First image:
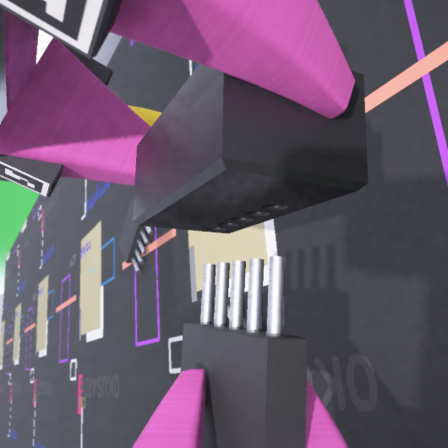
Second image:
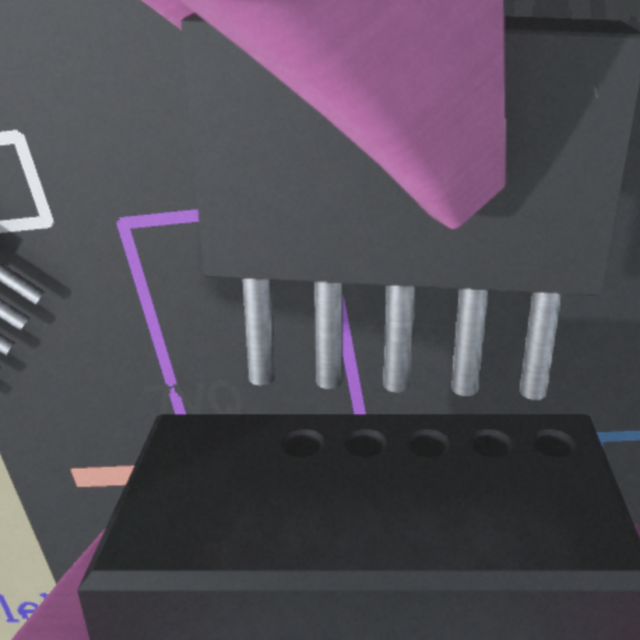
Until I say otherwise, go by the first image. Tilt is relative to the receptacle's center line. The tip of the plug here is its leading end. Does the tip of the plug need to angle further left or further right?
Further left
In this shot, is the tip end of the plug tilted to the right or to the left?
It's tilted to the right.
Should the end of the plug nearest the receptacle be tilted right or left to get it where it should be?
left
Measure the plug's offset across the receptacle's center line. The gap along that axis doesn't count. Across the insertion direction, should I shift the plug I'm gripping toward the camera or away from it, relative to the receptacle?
I should shift it away from the camera.
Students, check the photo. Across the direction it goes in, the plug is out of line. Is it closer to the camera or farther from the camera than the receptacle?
Closer
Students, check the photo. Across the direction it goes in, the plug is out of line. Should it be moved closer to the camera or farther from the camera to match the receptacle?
Farther
